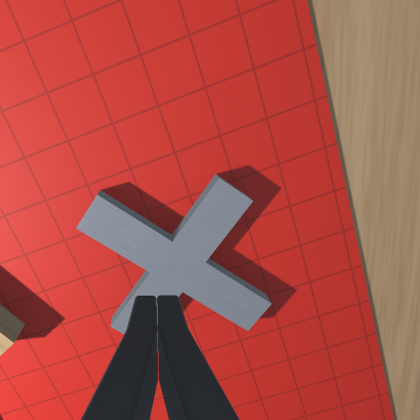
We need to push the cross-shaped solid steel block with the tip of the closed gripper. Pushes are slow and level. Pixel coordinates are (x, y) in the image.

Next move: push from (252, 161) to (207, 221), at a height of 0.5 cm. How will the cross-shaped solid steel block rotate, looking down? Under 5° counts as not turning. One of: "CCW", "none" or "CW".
none
